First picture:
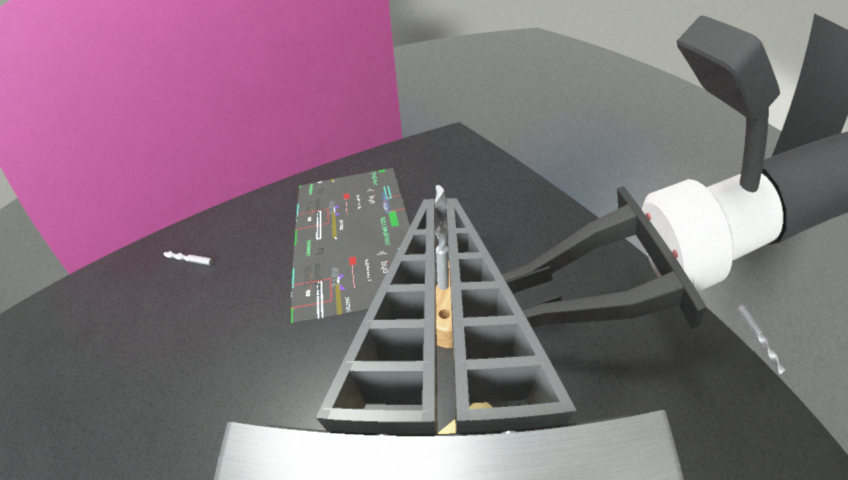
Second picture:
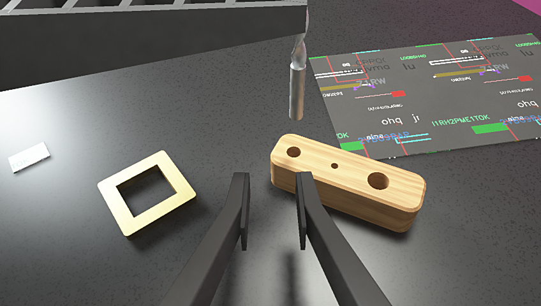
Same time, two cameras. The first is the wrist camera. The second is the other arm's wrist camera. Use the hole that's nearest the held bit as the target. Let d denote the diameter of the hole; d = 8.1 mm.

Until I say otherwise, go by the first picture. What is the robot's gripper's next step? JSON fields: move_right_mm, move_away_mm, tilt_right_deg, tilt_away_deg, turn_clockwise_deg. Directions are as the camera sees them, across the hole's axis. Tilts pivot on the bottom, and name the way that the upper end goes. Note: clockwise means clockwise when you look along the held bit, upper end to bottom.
{"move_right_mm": -0.1, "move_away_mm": -0.4, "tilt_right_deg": 0, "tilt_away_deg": 0, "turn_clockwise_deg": 0}

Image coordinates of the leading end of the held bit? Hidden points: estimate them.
[443, 286]

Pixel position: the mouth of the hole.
[444, 314]

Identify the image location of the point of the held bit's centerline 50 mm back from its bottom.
[441, 222]

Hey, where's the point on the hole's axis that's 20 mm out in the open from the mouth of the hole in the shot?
[443, 294]

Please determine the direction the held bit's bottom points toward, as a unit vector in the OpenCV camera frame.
[0.06, 0.73, 0.68]

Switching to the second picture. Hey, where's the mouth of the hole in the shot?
[293, 151]

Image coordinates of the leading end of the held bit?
[296, 116]

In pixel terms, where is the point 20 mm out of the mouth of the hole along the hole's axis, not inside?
[294, 127]

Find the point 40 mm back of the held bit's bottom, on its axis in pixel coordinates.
[298, 48]

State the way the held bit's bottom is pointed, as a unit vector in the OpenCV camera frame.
[0.02, 0.64, 0.77]

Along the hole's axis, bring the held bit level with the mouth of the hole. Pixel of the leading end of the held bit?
[294, 152]

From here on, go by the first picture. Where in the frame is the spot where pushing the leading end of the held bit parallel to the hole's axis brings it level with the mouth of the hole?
[444, 313]

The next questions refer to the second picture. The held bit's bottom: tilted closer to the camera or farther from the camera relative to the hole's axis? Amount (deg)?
0 degrees
